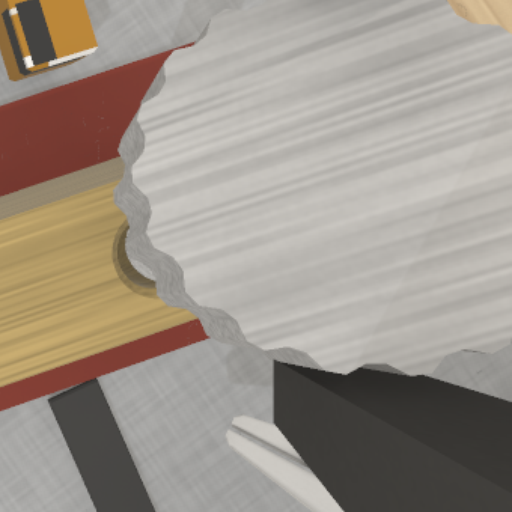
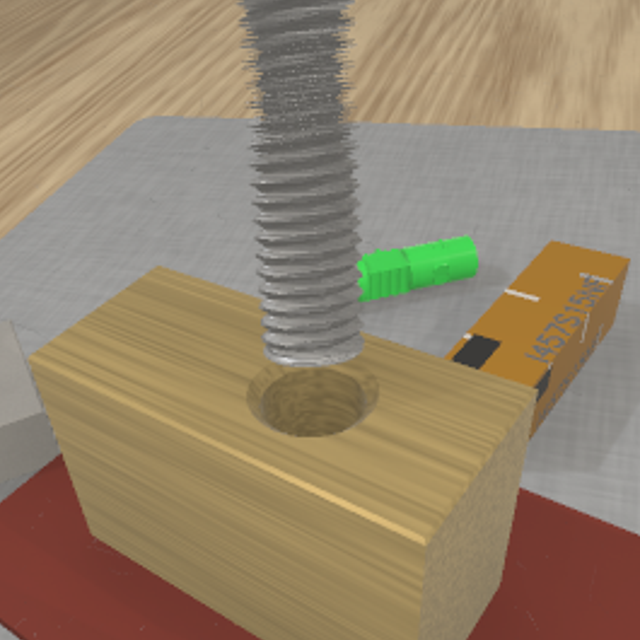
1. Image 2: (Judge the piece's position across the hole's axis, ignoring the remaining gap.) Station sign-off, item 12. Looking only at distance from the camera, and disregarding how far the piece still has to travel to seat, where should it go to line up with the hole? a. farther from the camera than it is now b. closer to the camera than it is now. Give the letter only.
b

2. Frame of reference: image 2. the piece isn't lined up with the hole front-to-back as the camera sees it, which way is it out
back, away from the camera

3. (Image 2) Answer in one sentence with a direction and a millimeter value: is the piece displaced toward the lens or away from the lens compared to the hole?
It is displaced 3 mm away from the lens.

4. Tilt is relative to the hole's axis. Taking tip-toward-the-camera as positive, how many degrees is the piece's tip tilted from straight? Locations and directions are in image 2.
19 degrees

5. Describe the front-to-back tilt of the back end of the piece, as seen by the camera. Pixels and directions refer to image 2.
Leaning away from the camera
